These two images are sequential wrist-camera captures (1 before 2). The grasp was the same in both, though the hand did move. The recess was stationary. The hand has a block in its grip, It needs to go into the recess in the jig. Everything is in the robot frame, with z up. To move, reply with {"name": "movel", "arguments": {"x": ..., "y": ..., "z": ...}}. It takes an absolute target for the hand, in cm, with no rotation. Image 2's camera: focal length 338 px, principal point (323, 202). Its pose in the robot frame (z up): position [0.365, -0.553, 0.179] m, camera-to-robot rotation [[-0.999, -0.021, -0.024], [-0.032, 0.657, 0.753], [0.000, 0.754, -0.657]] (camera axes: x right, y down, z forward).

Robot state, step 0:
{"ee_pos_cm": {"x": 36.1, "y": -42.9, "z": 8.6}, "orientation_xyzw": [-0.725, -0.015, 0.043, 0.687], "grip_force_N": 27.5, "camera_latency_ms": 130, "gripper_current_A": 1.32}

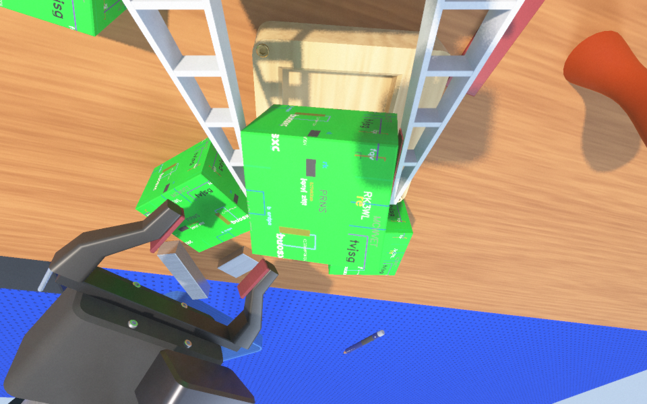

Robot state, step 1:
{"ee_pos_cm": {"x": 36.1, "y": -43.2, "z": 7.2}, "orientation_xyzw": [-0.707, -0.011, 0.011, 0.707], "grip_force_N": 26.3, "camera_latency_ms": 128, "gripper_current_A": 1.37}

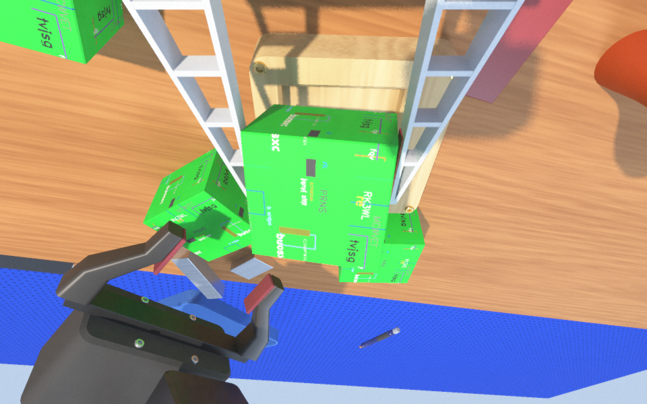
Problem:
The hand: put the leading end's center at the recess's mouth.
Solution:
{"name": "movel", "arguments": {"x": 35.6, "y": -42.9, "z": 4.6}}

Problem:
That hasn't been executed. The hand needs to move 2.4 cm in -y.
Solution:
{"name": "movel", "arguments": {"x": 36.1, "y": -45.6, "z": 7.2}}

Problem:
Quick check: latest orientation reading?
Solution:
[-0.707, -0.011, 0.011, 0.707]

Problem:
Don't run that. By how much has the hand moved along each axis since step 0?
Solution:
{"x": 0.0, "y": -0.3, "z": -1.4}

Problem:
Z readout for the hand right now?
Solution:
7.2
